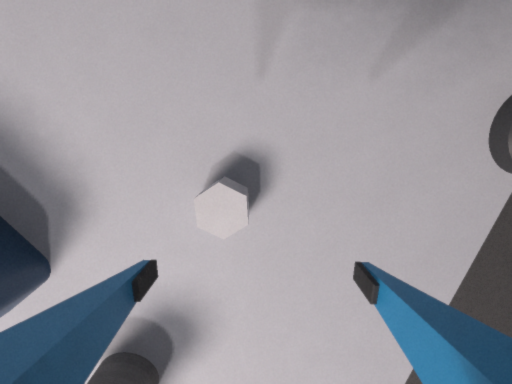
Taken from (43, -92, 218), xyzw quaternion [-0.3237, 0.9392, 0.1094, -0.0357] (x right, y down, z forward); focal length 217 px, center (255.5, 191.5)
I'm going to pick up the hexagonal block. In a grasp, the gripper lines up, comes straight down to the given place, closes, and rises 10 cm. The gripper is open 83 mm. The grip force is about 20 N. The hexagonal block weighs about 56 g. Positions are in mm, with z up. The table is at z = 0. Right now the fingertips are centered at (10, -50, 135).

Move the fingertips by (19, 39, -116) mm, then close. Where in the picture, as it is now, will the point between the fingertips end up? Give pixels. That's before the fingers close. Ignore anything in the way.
(215, 217)

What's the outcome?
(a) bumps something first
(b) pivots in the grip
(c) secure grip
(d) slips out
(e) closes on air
c
